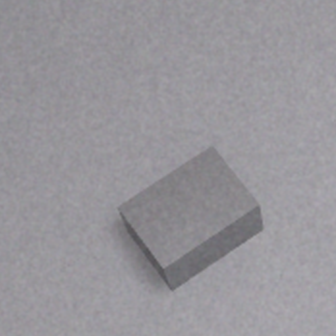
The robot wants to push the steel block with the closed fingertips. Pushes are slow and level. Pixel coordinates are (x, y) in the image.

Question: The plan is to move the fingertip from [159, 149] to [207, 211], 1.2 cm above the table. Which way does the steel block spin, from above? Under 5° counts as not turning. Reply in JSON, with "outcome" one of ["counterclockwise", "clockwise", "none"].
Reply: {"outcome": "clockwise"}
